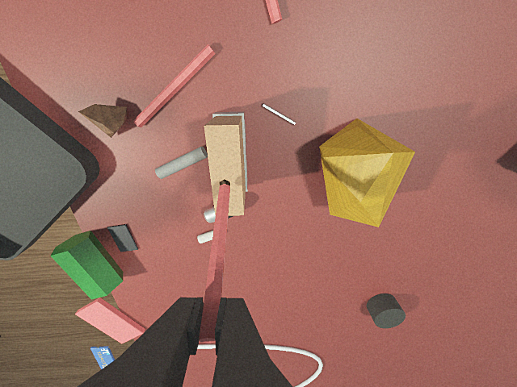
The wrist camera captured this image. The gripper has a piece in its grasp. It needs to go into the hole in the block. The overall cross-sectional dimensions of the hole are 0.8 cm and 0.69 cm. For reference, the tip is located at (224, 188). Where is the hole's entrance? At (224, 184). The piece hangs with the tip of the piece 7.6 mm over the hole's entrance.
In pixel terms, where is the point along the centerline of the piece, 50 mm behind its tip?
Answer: (217, 262)
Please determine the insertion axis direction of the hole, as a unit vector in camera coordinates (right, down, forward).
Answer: [-0.03, -0.44, 0.90]
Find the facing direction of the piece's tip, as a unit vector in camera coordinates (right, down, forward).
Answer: [-0.04, -0.70, 0.72]
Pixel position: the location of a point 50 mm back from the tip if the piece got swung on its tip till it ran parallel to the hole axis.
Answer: (211, 238)
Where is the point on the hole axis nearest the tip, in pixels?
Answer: (223, 189)
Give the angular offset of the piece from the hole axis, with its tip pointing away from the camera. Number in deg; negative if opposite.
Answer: -17
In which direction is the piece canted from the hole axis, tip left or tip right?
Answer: Left
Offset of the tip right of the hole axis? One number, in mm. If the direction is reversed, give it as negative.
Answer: 1
